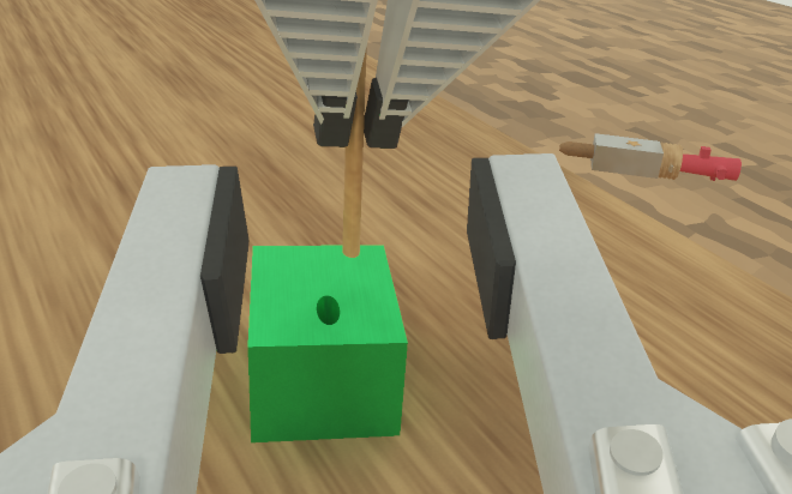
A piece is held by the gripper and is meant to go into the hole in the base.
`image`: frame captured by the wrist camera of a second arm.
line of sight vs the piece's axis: 75.4°
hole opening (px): (328, 309)

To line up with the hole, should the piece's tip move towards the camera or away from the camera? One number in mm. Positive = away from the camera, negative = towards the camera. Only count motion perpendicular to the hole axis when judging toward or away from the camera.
-14.5

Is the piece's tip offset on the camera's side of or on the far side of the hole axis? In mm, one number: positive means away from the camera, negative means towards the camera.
14.5
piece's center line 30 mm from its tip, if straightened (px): (354, 153)
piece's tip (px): (351, 251)
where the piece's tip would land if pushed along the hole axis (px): (349, 284)

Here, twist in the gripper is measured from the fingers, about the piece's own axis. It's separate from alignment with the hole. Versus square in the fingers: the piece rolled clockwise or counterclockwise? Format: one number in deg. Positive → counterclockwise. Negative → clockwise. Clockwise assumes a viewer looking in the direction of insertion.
-9.4
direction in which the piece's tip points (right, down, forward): [-0.06, 0.96, 0.27]

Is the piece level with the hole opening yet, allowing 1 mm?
no

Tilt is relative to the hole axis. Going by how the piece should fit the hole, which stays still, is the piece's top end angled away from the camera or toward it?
The top end is angled 13.4 degrees away from the camera.

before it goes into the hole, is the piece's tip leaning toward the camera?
yes
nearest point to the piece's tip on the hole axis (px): (329, 276)
